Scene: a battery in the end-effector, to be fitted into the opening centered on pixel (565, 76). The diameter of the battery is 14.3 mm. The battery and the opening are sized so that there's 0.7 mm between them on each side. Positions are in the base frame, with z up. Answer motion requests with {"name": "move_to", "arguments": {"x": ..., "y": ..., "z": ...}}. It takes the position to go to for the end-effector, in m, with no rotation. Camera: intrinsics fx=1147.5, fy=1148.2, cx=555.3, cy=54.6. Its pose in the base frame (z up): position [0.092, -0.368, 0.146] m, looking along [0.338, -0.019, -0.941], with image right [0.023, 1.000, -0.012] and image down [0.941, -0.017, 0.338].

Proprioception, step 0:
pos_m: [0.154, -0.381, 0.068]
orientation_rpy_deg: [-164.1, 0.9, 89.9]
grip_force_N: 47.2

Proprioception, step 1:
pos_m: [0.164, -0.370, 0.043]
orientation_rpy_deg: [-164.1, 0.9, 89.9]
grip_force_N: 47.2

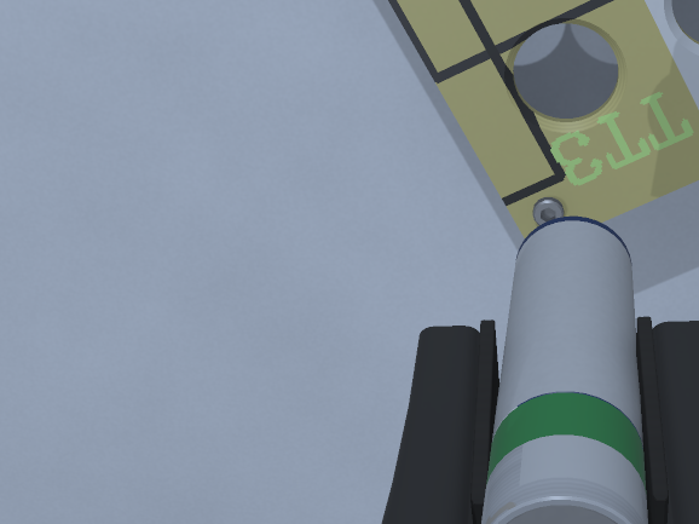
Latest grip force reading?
47.2 N
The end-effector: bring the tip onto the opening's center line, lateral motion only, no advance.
{"name": "move_to", "arguments": {"x": 0.152, "y": -0.371, "z": 0.043}}
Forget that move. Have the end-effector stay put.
{"name": "move_to", "arguments": {"x": 0.164, "y": -0.370, "z": 0.043}}
